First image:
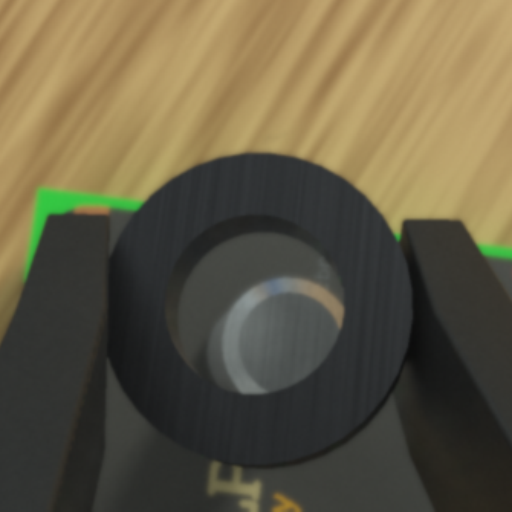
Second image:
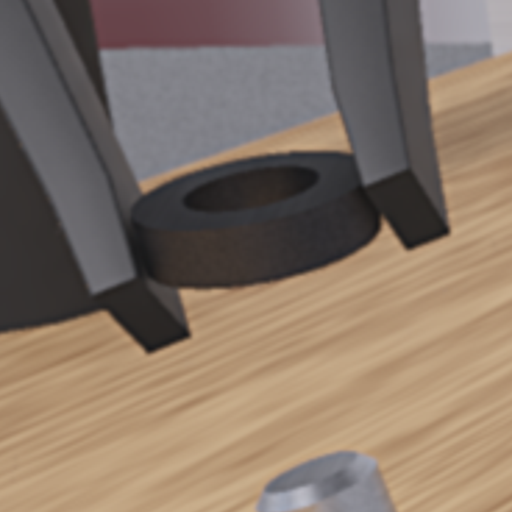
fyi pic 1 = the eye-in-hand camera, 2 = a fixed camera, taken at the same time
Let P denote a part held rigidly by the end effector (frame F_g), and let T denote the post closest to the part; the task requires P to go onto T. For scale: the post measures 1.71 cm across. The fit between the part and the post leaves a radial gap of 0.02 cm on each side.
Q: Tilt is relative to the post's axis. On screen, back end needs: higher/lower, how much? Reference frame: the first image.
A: Lower, 7°
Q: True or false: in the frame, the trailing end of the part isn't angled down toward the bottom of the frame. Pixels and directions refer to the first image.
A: True
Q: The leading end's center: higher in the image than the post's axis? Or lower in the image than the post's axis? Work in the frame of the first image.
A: higher
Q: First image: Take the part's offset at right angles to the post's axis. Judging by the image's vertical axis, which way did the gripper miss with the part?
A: Up
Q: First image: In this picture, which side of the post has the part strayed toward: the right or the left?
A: It has strayed toward the left.
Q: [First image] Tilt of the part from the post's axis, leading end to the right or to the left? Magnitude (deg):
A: right, 10°
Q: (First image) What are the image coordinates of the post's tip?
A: (290, 344)
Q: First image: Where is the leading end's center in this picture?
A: (261, 315)
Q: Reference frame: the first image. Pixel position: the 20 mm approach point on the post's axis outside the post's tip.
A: (308, 339)
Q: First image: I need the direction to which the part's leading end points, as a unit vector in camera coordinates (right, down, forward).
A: [0.14, 0.33, 0.93]
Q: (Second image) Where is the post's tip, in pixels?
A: (310, 471)
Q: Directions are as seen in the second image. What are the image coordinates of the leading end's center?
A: (264, 247)
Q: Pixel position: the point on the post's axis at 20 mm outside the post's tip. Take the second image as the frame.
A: (252, 331)
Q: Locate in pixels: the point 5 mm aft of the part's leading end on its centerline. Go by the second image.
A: (256, 209)
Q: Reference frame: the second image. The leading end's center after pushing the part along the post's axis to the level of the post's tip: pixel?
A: (352, 460)
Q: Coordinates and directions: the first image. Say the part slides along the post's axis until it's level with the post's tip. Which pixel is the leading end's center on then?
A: (243, 327)
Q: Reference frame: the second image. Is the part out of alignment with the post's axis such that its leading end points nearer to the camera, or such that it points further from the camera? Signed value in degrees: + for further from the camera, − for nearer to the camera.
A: 9
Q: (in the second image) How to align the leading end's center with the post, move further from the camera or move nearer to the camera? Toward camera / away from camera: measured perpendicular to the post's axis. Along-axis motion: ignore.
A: further
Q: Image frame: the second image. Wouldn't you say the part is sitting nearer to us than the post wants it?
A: Yes
